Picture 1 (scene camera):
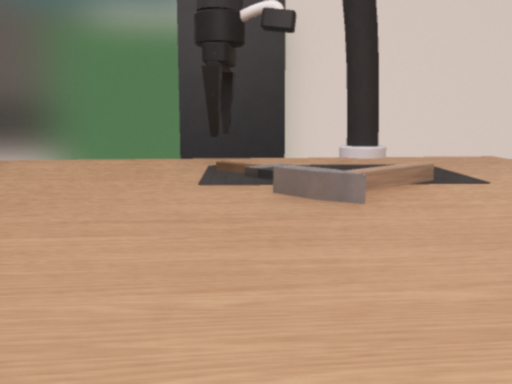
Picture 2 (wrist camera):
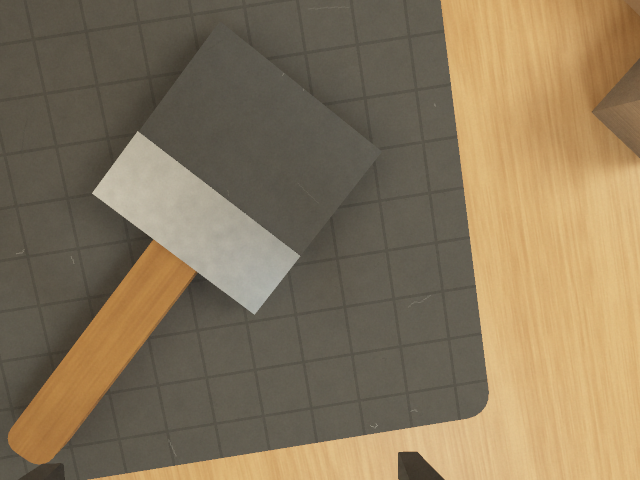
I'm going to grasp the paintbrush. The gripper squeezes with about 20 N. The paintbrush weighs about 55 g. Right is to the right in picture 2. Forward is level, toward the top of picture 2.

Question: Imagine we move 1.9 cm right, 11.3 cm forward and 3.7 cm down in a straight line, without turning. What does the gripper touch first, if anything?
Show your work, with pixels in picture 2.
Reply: Path of the gripper's tip: (232, 470) to (302, 70)
Height above the table: 5.5 cm to 1.8 cm
Nothing is in the way.
Answer: Nothing
